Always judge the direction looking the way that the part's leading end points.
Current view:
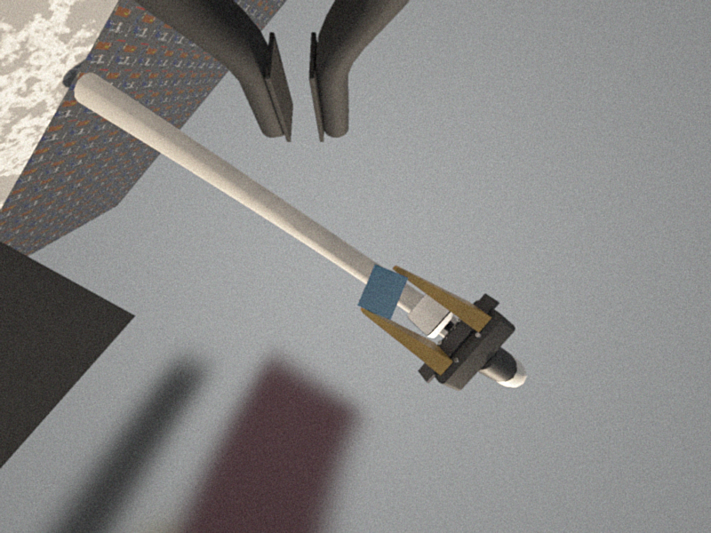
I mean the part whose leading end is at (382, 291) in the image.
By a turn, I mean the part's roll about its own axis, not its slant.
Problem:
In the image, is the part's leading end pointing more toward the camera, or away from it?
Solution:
Toward

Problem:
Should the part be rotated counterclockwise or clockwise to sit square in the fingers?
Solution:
Counterclockwise
